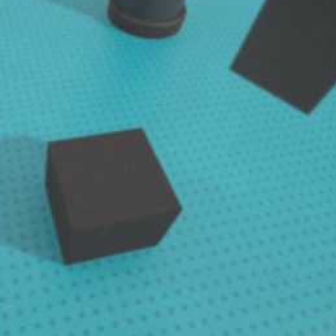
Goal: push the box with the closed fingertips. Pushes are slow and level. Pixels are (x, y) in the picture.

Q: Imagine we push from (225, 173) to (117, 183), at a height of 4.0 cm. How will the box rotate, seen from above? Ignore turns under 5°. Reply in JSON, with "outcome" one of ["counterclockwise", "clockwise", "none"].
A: {"outcome": "none"}
